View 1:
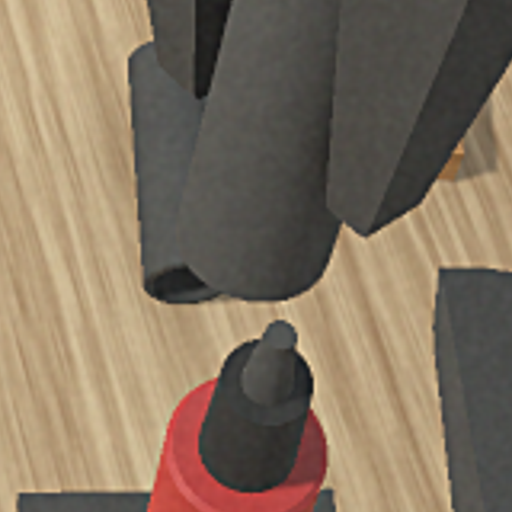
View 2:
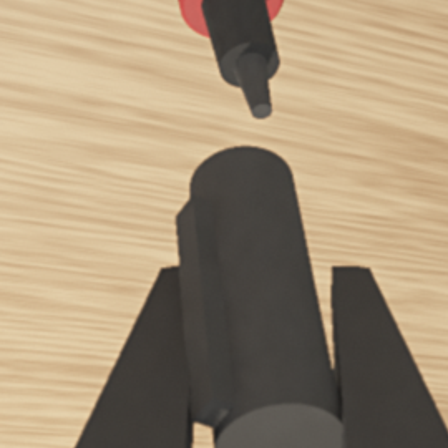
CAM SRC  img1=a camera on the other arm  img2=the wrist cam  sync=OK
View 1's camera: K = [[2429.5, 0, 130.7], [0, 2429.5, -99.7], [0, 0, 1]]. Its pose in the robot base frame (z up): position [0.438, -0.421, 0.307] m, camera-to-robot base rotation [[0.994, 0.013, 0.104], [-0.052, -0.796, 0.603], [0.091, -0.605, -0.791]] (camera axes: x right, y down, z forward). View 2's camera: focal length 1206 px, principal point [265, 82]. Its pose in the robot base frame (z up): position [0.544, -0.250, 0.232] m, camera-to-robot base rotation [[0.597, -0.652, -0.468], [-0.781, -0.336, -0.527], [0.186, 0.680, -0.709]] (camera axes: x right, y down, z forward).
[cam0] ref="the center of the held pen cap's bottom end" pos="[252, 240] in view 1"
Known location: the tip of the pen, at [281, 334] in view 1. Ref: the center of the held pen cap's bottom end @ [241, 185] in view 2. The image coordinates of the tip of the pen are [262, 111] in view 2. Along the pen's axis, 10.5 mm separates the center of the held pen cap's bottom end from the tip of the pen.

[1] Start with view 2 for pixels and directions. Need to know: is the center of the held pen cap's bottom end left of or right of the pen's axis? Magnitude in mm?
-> left, 4.5 mm
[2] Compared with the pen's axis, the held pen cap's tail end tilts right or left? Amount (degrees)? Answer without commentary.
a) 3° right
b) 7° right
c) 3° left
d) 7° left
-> c
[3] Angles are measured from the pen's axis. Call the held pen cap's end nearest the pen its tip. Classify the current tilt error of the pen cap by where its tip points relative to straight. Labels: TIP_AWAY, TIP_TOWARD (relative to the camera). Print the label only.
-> TIP_AWAY
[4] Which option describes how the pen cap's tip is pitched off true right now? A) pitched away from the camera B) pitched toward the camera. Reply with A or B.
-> A
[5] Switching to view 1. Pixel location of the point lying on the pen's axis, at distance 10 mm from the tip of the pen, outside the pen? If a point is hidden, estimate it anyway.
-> [298, 275]
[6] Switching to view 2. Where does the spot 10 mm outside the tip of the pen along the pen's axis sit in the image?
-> [277, 171]
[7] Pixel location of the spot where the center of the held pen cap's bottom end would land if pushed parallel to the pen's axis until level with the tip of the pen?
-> [226, 122]
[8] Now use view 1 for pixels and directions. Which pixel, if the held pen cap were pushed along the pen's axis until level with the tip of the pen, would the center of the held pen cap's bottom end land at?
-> [236, 303]
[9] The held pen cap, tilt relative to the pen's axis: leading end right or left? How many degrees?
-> left, 1°
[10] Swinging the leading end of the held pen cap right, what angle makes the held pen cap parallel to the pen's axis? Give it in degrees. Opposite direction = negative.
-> 1
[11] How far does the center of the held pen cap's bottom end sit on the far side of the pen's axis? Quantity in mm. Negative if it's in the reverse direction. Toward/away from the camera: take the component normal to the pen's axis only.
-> 1.6
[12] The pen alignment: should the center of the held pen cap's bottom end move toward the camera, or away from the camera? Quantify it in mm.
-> toward, 1.6 mm
